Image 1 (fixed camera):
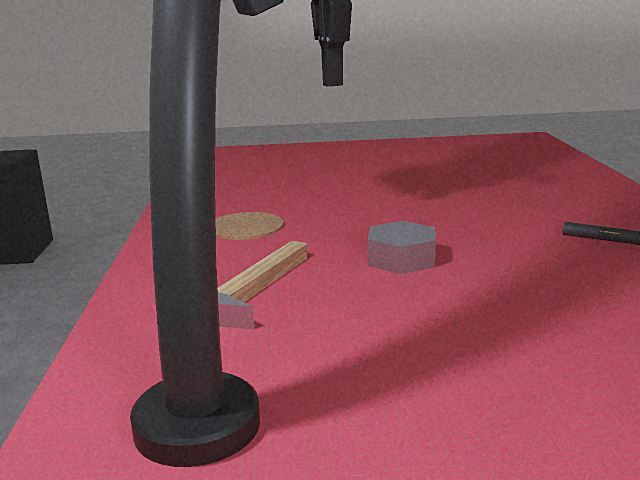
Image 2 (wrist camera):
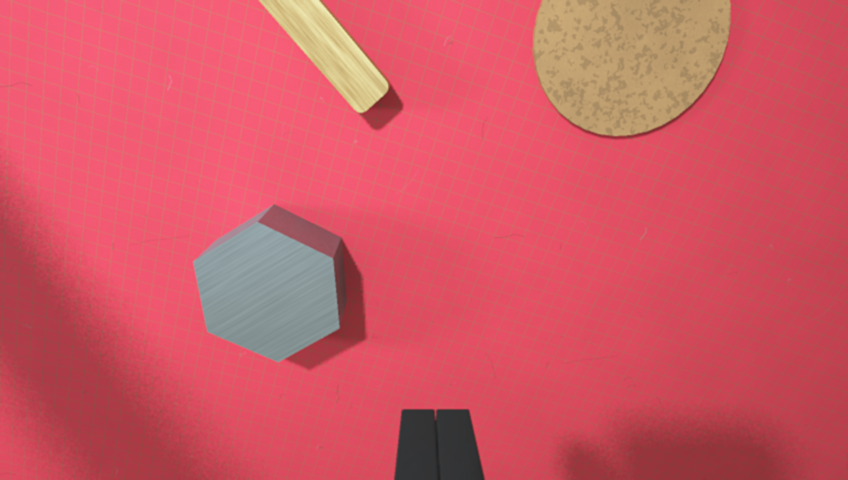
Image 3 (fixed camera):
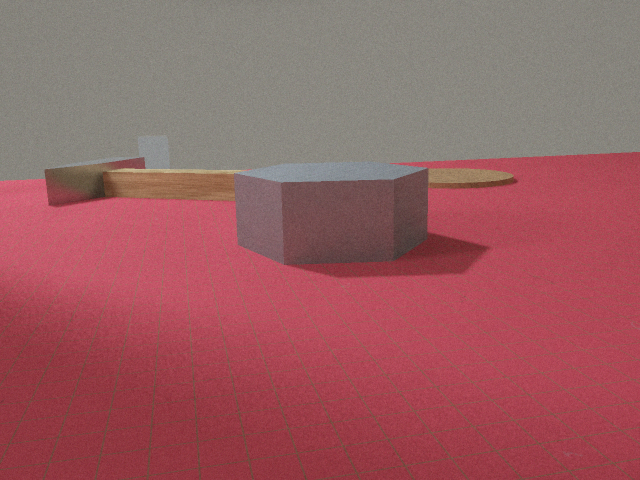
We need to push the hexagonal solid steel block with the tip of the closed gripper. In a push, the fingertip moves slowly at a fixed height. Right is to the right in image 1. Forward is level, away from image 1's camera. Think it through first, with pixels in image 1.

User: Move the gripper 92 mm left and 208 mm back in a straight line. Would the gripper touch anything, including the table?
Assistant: Path of the gripper's tip: [332, 85] to [227, 123]
Height above the table: 188 mm to 188 mm
Nothing is in the way.
Answer: No.
